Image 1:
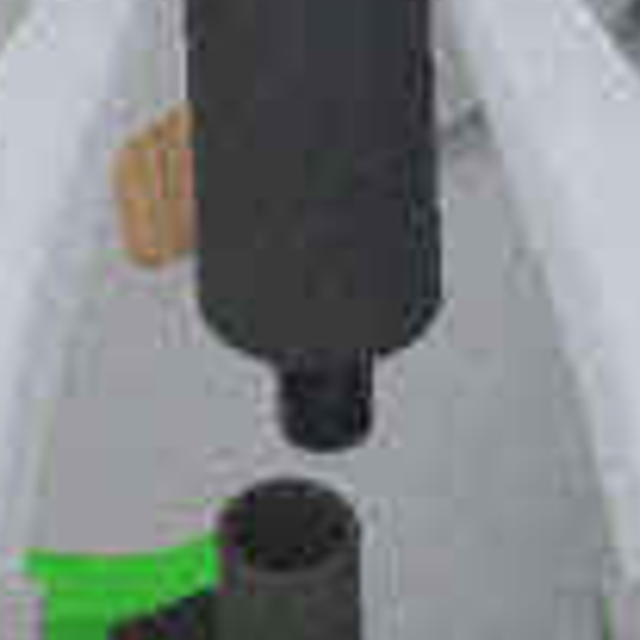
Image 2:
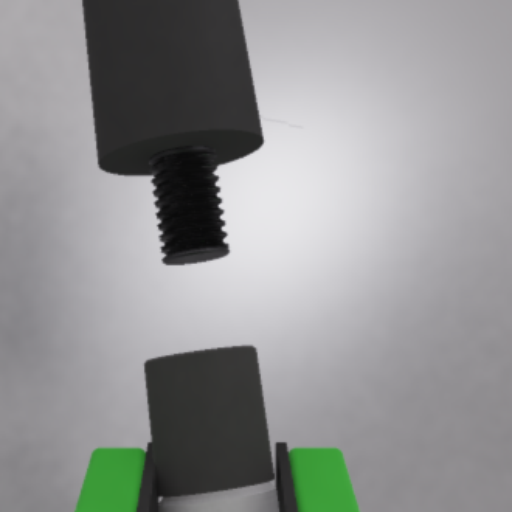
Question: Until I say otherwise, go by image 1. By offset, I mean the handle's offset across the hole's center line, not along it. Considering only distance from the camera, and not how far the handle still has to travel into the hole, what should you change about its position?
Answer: Move it farther from the camera
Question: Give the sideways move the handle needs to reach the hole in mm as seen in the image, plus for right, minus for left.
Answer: -4.2 mm
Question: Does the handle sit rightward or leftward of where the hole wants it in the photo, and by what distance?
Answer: Rightward, 4.2 mm
